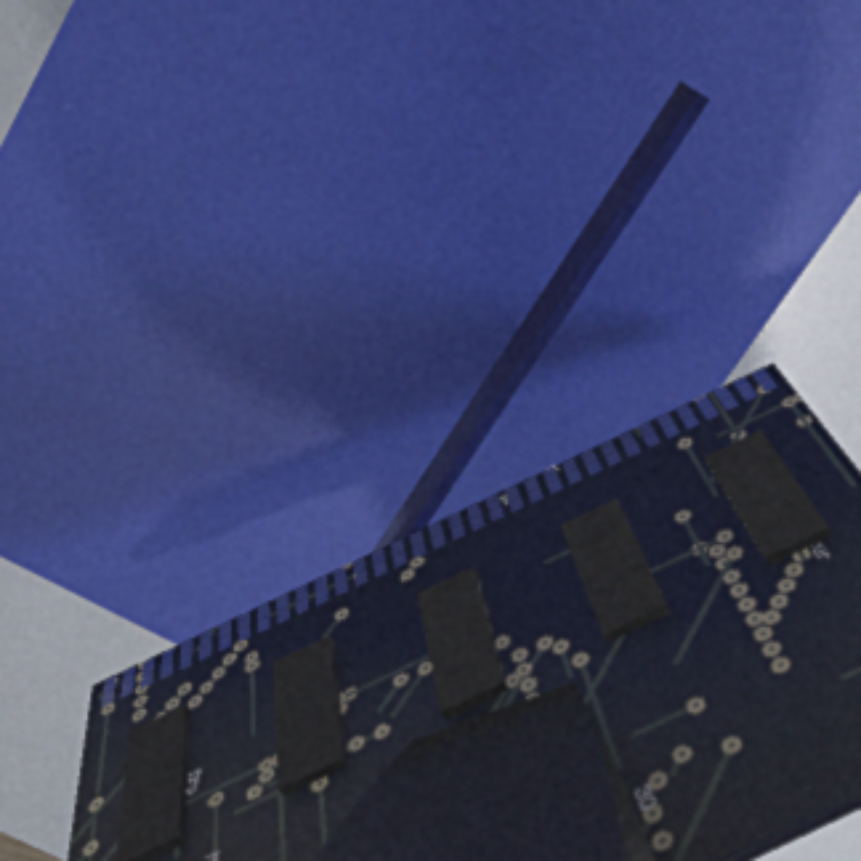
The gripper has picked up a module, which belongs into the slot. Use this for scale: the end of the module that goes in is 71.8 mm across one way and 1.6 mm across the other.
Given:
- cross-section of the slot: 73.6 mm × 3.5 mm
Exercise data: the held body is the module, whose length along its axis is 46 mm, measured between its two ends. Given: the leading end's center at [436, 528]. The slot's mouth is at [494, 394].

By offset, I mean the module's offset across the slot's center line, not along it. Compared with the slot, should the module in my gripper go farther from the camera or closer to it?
It should go closer to the camera.
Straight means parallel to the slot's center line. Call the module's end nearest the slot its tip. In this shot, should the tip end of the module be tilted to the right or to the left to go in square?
It should be tilted to the right.
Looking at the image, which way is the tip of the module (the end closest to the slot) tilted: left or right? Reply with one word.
left
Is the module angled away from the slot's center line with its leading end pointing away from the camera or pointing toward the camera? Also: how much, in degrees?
Toward, 6°
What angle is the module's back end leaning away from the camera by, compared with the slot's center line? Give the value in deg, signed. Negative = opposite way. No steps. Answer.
+6
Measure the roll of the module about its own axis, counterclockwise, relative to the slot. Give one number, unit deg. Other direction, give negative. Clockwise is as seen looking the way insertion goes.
-35
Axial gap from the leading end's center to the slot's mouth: 12.0 mm
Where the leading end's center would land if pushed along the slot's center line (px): [442, 471]
